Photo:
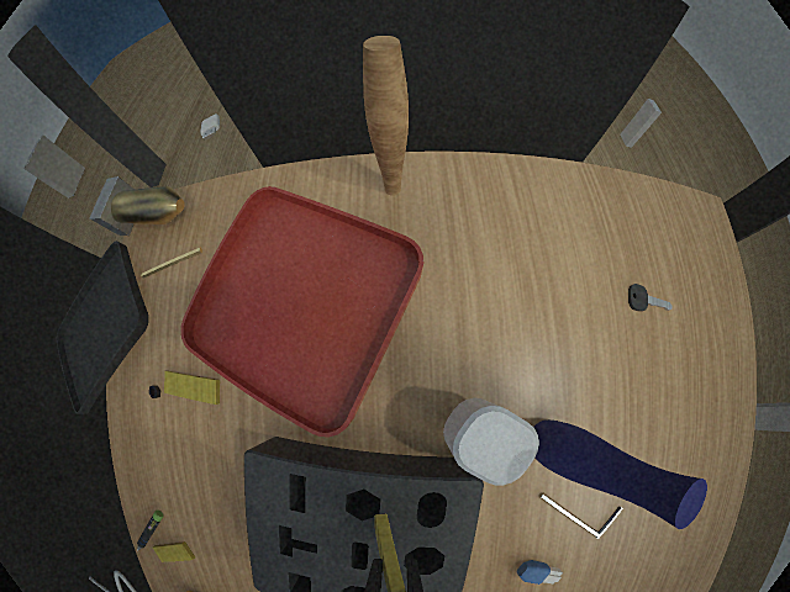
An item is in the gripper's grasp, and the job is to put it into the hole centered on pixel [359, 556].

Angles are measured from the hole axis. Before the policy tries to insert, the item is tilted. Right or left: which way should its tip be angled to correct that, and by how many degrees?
Right, 17.7 degrees

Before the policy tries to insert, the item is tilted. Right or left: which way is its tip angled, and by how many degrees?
Left, 17.7 degrees

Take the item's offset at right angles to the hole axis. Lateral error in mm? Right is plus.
6.5 mm

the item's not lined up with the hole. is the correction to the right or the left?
to the left

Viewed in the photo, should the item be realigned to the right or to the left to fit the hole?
Left

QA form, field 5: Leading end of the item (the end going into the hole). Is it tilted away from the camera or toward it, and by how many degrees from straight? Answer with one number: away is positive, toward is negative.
-27.2°

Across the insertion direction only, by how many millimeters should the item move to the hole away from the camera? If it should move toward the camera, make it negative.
+30.5 mm

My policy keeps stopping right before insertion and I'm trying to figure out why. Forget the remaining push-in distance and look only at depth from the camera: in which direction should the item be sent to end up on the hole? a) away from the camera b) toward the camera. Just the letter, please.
a

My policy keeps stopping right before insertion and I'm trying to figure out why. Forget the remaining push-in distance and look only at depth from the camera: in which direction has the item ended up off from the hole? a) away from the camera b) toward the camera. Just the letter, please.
b
